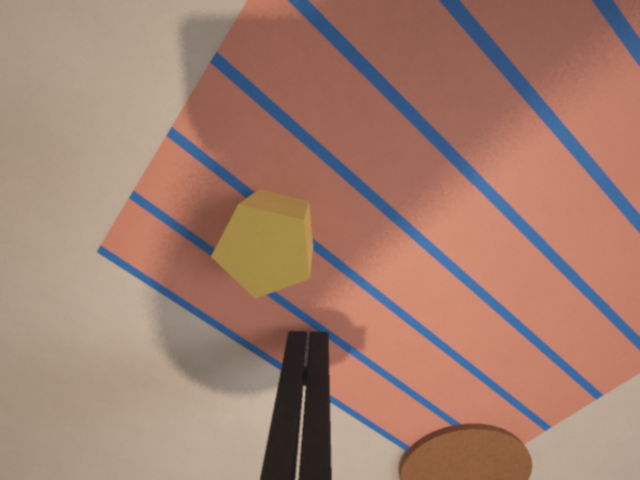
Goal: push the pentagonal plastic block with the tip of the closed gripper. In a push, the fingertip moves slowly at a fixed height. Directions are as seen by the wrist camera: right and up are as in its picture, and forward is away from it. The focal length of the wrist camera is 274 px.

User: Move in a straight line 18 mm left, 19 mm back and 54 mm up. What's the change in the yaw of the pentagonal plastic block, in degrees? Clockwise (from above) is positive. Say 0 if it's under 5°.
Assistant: 23
